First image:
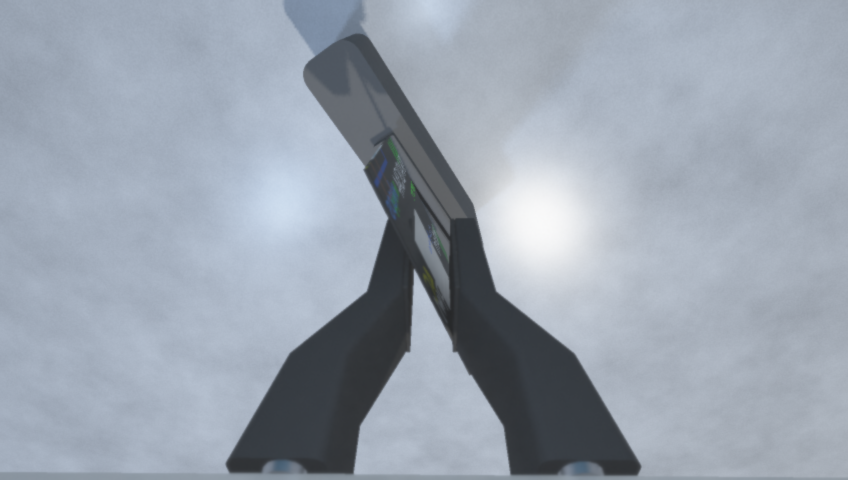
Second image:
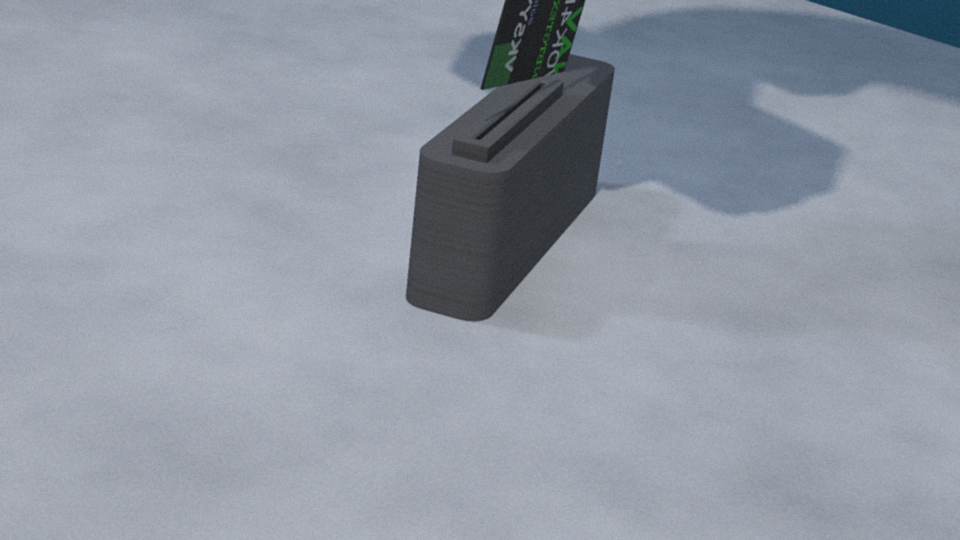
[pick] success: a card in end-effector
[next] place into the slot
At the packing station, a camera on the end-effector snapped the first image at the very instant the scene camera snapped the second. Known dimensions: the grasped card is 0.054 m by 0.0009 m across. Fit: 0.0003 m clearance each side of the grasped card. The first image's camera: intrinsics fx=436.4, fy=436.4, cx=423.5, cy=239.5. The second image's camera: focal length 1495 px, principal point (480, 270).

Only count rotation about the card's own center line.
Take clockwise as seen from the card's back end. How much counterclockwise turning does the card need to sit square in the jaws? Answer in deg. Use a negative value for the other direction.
-25

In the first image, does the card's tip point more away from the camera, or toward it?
away

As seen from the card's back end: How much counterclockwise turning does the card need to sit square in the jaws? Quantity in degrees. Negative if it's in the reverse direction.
-25
